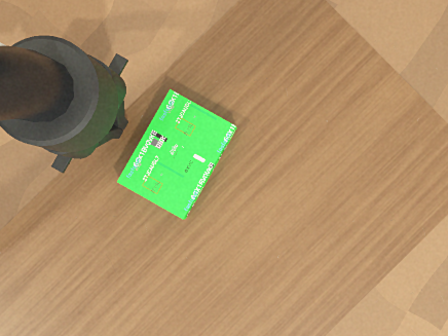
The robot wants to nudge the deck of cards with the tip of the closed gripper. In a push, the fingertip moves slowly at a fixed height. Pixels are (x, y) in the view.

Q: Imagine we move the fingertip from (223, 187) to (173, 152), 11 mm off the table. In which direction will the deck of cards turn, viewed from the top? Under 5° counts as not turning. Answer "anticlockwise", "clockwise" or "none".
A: none
